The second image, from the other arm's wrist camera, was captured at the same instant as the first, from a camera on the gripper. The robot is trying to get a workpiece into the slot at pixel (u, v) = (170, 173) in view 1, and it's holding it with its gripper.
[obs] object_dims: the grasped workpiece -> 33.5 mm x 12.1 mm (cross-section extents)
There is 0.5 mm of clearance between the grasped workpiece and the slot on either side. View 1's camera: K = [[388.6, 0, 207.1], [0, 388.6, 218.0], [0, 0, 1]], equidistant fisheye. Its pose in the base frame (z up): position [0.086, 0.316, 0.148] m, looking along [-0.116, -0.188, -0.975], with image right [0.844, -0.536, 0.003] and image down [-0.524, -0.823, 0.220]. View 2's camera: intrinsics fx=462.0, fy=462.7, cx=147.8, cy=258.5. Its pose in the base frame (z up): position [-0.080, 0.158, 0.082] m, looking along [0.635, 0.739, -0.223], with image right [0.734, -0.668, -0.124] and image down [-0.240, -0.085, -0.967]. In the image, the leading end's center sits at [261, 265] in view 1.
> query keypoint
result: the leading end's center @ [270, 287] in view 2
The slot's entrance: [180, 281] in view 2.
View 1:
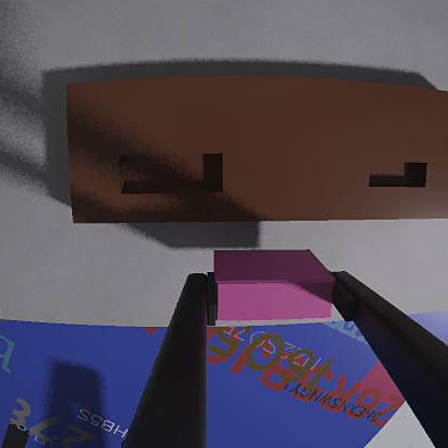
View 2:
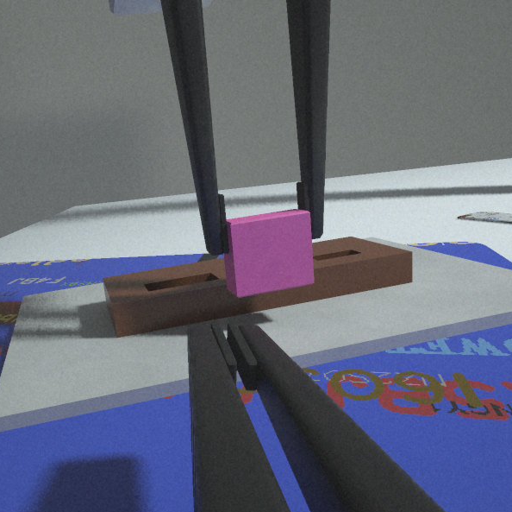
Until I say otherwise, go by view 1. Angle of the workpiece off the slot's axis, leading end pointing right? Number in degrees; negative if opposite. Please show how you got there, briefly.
Leading end at [261, 265]
30 mm back along its center line: [275, 300]
If it were straight, that would be at [275, 302]
The difference has a component of 0.3 px left
At about 3.54 px/mm, that's 0.3 / 3.54 = 0.1 mm
Its tail end leans asin(0.1 / 30) = 0° that way
Final answer: 0

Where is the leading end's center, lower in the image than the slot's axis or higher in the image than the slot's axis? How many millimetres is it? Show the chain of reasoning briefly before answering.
Leading end at [261, 265], slot at [170, 173]
Gap along the axis ≈ 0.3 mm
Pushed straight in, it lands at [261, 265]
Its miss has a component of 92.7 px toward the bottom of the picture
Scale that way ≈ 2.89 px/mm
Offset = 92.7 / 2.89 = 32.1 mm
Final answer: lower, 32.1 mm
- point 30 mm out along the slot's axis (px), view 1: [159, 186]
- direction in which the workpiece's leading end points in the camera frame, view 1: [0.00, -0.20, 0.98]
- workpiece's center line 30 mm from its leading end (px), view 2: [264, 217]
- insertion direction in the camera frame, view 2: [0.12, 0.97, 0.22]
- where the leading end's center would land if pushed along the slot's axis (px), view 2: [270, 288]
